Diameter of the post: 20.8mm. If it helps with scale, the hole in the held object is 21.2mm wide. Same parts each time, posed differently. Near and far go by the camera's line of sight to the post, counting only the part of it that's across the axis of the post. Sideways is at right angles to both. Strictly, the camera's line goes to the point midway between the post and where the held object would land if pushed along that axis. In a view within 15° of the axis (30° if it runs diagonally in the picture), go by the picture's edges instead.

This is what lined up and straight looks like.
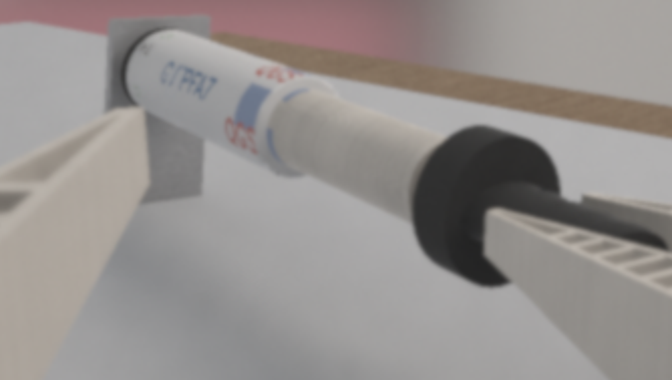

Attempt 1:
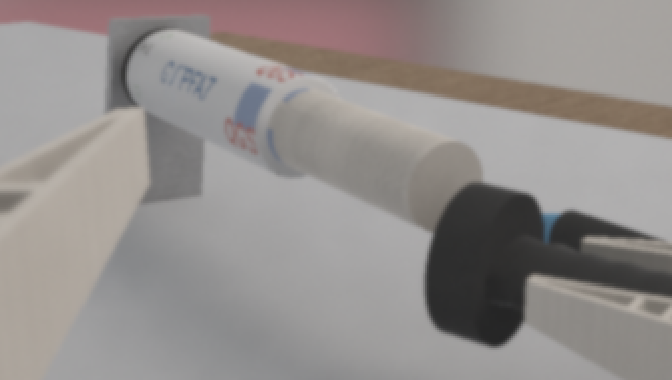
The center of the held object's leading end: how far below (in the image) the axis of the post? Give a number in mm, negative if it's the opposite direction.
11.8

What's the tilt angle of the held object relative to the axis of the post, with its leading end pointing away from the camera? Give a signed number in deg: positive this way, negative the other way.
-20
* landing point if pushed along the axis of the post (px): (432, 241)

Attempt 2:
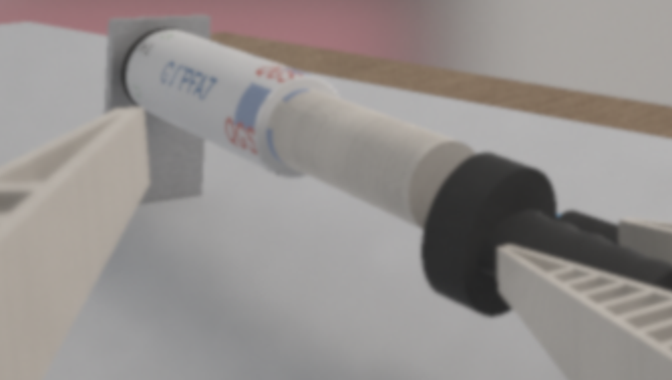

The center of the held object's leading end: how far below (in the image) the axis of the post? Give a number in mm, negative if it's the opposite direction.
5.2

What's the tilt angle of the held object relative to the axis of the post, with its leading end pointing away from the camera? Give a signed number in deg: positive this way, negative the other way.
-13
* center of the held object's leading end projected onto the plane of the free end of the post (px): (441, 211)
